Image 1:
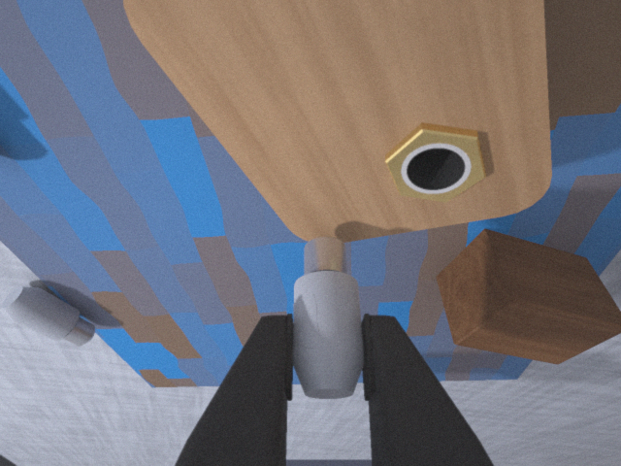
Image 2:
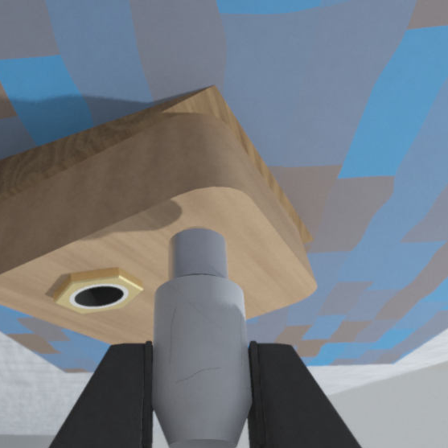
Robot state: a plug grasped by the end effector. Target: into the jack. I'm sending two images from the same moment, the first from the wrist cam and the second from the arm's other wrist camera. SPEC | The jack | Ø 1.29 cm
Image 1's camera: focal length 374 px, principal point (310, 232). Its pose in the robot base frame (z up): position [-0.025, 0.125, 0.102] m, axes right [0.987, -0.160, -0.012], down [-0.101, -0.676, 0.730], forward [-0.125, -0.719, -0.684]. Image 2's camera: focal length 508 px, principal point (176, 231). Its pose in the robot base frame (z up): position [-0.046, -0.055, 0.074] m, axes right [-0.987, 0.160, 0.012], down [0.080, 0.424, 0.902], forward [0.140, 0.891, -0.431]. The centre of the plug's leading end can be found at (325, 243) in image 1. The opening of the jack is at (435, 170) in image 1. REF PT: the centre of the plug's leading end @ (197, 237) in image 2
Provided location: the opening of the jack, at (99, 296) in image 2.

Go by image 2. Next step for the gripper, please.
Tilt the plug's rear end 10 degrees to the right and 4 degrees away from the viewer, pivoting on its tip. Move the plug 24.8 mm to the left and 29.2 mm away from the viewer. Then slide it straight in.
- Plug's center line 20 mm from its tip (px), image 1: (326, 306)
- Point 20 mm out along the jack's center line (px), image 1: (438, 237)
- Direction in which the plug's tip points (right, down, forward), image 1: [0.00, -0.83, 0.56]
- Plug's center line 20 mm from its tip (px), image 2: (199, 325)
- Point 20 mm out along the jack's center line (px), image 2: (107, 372)
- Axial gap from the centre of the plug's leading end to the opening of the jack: 3.4 mm
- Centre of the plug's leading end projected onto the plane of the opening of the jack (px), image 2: (194, 224)
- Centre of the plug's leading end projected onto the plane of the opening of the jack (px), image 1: (326, 234)
